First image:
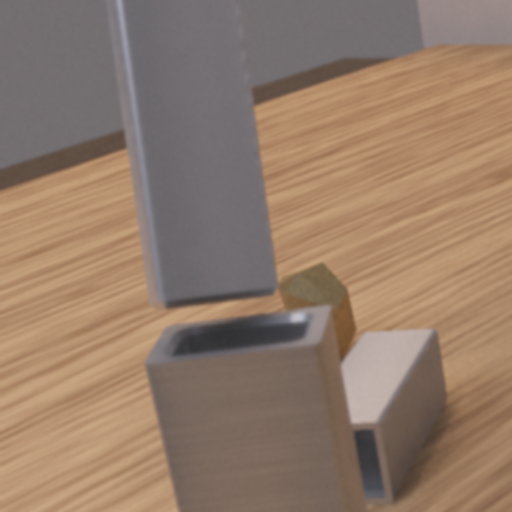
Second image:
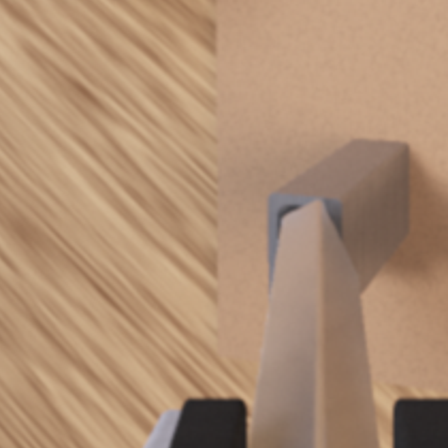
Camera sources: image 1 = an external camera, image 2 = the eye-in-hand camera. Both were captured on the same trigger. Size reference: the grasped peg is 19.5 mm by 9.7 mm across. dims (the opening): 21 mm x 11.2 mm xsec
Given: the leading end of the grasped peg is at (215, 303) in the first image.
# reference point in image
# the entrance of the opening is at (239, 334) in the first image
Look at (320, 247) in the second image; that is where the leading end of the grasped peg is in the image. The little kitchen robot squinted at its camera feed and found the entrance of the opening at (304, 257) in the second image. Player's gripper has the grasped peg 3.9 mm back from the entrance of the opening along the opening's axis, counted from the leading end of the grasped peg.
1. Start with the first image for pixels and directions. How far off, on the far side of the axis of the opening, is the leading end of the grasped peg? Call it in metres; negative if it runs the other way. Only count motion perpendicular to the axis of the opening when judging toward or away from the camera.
0.0058
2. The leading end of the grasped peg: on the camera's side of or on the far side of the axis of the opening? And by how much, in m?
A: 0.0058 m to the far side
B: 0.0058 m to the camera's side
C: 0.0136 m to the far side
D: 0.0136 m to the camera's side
A
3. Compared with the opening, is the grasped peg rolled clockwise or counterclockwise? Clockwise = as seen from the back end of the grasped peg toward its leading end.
Counterclockwise
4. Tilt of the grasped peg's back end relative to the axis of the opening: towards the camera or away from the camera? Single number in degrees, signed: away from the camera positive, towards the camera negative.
18.9
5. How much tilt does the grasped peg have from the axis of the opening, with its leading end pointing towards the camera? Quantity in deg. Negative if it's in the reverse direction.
18.9
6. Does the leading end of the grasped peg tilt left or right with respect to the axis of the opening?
Left
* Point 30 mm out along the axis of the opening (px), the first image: (201, 148)
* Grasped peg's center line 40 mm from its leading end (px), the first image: (180, 54)
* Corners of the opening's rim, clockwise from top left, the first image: (181, 329), (309, 314), (301, 338), (167, 355)
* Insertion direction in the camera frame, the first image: [0.13, 0.93, 0.35]
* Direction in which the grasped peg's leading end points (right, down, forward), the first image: [0.14, 0.99, 0.02]
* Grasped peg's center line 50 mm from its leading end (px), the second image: (320, 347)
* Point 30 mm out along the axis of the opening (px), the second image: (249, 308)
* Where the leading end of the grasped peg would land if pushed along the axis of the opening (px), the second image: (326, 241)
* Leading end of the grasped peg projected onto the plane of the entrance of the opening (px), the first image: (220, 326)
